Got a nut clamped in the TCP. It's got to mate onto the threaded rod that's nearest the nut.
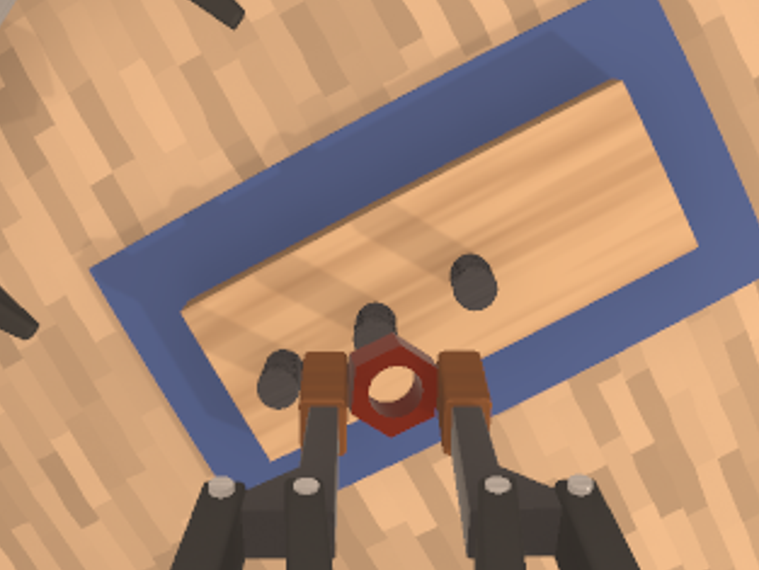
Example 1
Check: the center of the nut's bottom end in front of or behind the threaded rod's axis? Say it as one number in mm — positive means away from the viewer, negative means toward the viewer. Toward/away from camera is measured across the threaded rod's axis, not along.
-2.0
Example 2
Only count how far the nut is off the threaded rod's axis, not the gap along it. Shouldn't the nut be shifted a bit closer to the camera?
No
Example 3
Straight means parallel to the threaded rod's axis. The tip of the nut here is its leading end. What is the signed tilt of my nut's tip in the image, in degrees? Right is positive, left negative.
-10.2°
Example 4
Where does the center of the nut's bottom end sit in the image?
(387, 377)
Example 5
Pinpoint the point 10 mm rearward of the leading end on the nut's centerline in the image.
(395, 392)
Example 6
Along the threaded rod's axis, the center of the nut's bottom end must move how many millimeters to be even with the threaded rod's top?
33.2 mm
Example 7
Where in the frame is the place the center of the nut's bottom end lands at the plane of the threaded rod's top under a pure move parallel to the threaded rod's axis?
(388, 334)
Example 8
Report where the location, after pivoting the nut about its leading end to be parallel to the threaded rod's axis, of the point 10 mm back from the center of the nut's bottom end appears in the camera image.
(387, 392)
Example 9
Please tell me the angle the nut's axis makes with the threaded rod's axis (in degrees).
10.3
